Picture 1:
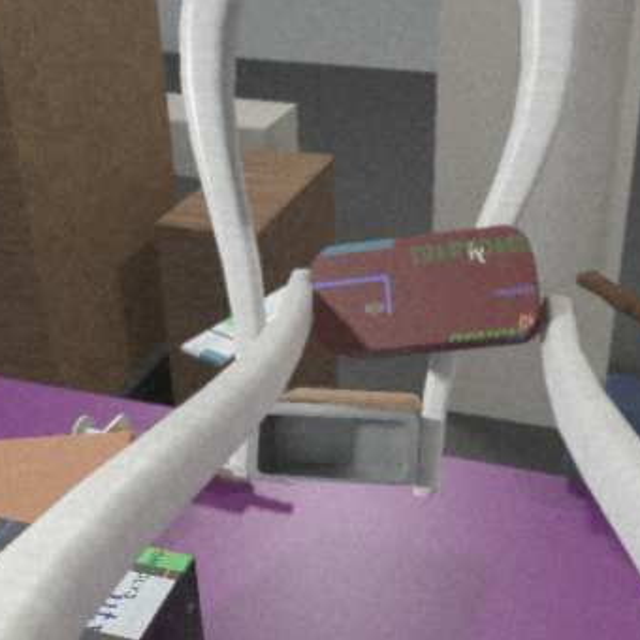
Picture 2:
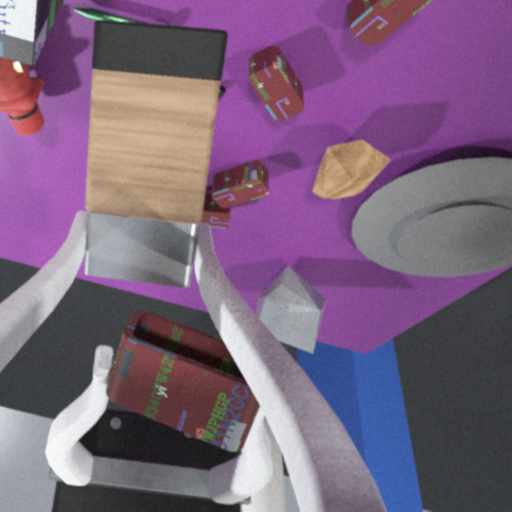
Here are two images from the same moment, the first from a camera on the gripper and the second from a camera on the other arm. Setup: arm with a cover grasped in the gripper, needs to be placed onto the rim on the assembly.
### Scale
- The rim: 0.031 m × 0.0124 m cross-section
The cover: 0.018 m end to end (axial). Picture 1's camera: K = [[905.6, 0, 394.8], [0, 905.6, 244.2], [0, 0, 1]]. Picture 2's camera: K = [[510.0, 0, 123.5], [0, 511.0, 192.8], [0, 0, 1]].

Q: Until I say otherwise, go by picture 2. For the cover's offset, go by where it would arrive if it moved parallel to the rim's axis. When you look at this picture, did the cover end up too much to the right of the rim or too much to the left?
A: right
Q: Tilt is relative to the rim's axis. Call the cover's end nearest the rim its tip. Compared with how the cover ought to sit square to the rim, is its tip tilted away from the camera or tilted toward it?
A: Away from the camera
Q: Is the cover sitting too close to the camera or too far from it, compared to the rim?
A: Too close
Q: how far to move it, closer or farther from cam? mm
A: farther, 26.6 mm
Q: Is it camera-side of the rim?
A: Yes.
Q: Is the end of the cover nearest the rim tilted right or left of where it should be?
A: right
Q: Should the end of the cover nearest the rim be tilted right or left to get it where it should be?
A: left
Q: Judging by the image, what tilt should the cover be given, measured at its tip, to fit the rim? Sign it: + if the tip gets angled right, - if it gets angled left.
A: -10°
